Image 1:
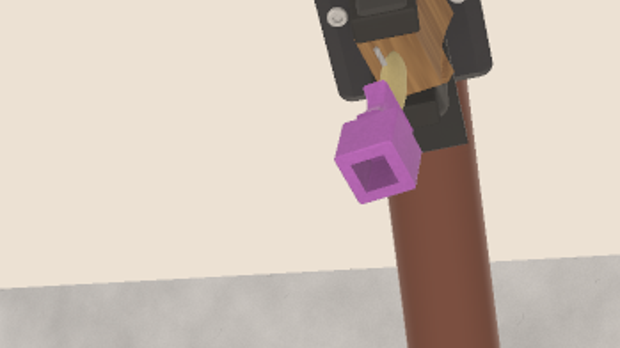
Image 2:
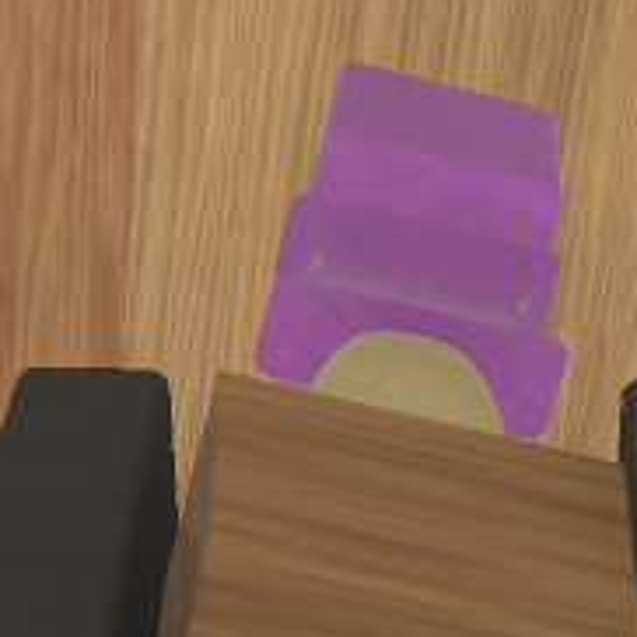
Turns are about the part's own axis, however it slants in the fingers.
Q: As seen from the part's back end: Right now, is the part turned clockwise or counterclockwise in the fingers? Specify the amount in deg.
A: clockwise, 14°
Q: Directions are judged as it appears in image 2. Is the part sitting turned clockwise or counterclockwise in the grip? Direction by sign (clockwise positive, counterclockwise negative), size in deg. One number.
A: 14
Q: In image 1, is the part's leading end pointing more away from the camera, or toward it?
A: toward
